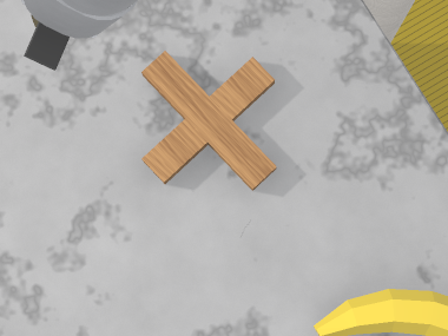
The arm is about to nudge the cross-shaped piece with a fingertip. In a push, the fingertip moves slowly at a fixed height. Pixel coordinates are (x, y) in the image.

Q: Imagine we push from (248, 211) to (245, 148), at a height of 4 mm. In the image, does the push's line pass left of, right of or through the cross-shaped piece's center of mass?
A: Right of it

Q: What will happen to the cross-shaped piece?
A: It slides, and turns counterclockwise by about 20° (seen from above).
